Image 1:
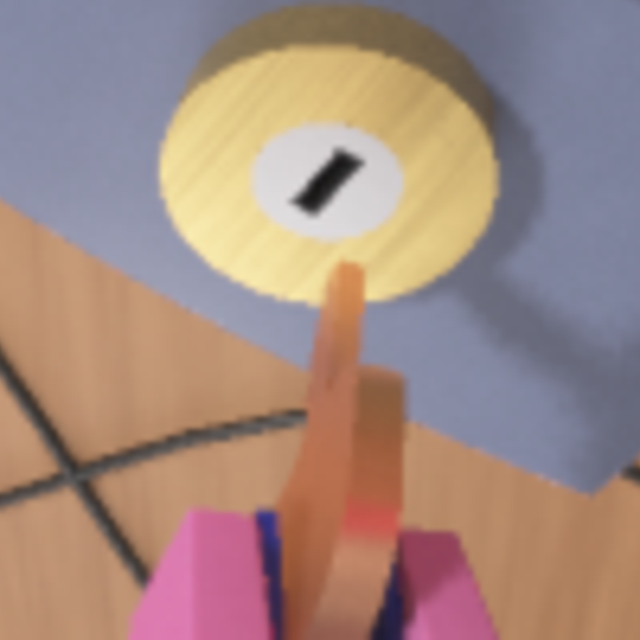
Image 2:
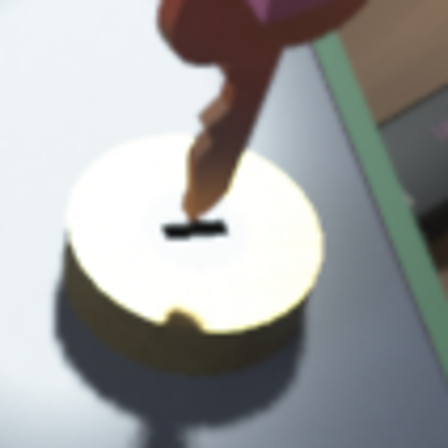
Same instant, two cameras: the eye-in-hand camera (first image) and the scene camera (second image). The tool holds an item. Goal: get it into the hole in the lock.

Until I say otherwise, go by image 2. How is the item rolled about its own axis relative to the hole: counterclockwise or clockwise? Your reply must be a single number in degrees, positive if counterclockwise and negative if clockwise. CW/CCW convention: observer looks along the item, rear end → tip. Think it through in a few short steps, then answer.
Across its tip, its midline runs from x=186, y=205 to x=196, y=219
Matched to the hole, that would run from x=189, y=205 to x=194, y=219
So it's rolled about 17° counterclockwise
Answer: +17
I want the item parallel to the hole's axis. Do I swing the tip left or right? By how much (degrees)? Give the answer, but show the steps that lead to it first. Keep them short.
Tip at x=191, y=212
20 mm back along its center line: x=235, y=91
If it were straight, that would be at x=219, y=94
The difference has a component of 15.5 px right
At about 9.0 px/mm, that's 15.5 / 9.0 = 1.7 mm
Its rear end leans asin(1.7 / 20) = 5° that way, so its tip points left
Answer: Right, 5°
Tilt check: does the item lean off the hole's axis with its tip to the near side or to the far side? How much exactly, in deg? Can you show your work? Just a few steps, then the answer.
If it were straight, the item would be seen about 43° from end-on
It's seen about 46° from end-on
Its rear end leans 46 - 43 = 3° to the far side, so its tip points to the near side
Answer: Near side, 3°
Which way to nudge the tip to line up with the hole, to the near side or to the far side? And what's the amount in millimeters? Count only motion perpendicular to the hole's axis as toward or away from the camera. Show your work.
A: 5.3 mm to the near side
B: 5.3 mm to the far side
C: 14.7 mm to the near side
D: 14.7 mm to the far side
Image 2: tip at x=191, y=212, hole at x=194, y=230
Image 1: tip at x=341, y=278, hole at x=327, y=182
Let g be the gap along the axis, d the offset away from image 2's camera, and s the offset to the right in image 2
s ≈ -0.8 mm
In image 2 it looks 1.9 mm out along the axis: 0.67 g + 0.74 d = 1.9
In image 1 it looks 8.7 mm out along the axis: 0.57 g - 0.63 d - 0.53 s = 8.7
Solving: g = 8.7 mm, d = -5.3 mm
Answer: B
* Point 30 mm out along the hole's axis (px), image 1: x=286, y=388
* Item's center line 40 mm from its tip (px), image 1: x=309, y=570
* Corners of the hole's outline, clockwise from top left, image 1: x=339, y=146, x=366, y=161, x=315, y=217, x=288, y=203
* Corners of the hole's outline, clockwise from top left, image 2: x=158, y=223, x=224, y=218, x=231, y=236, x=164, y=242
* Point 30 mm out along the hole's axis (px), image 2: x=235, y=55
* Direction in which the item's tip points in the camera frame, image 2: [-0.18, 0.74, 0.64]
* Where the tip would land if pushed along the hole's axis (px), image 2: x=180, y=260
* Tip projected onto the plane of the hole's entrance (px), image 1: x=350, y=224
